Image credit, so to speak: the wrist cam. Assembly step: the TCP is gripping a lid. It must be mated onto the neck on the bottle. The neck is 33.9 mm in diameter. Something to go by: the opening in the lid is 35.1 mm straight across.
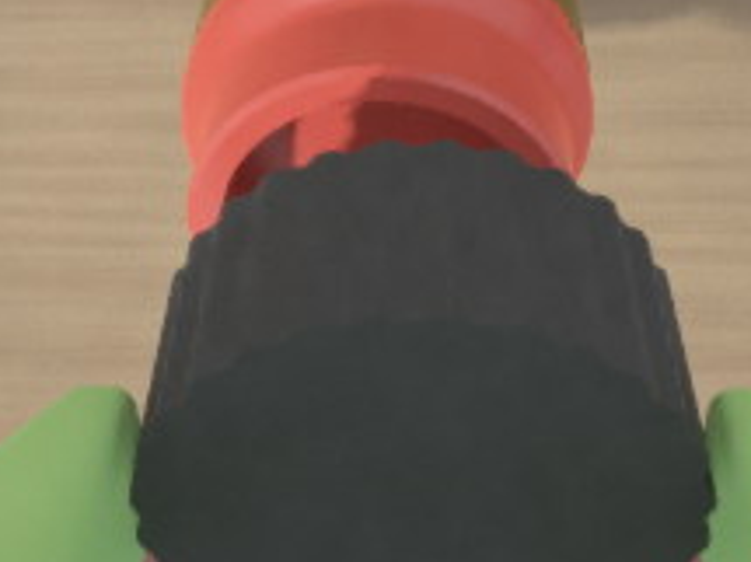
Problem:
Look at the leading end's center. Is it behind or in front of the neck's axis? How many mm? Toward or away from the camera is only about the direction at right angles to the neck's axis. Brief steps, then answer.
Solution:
Leading end at (419, 336), neck at (381, 230)
Gap along the axis ≈ 10.8 mm
Pushed straight on, it lands at (419, 243)
Its miss has a component of 12.2 px away from the viewer
Scale that way ≈ 8.62 px/mm
Offset = 12.2 / 8.62 = 1.4 mm
Answer: Behind, 1.4 mm
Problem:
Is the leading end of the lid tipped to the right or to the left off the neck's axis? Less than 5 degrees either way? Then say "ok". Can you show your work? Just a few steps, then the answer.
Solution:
Leading end at (419, 336)
10 mm back along its center line: (419, 438)
If it were straight, that would be at (418, 438)
The difference has a component of 1.5 px to the right
At about 13.62 px/mm, that's 1.5 / 13.62 = 0.1 mm
Its back end leans asin(0.1 / 10) = 1° that way, so its leading end points to the left
Answer: ok
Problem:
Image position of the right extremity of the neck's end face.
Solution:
(570, 236)
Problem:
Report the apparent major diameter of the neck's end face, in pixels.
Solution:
377 px
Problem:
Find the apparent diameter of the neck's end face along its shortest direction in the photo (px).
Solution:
281 px
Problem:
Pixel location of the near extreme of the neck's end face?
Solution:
(383, 77)
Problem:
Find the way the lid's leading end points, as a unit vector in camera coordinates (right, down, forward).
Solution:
[0.03, -0.55, 0.84]
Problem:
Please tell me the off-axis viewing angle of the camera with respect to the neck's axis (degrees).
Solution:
42 degrees
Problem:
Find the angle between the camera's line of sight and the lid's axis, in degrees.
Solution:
47 degrees
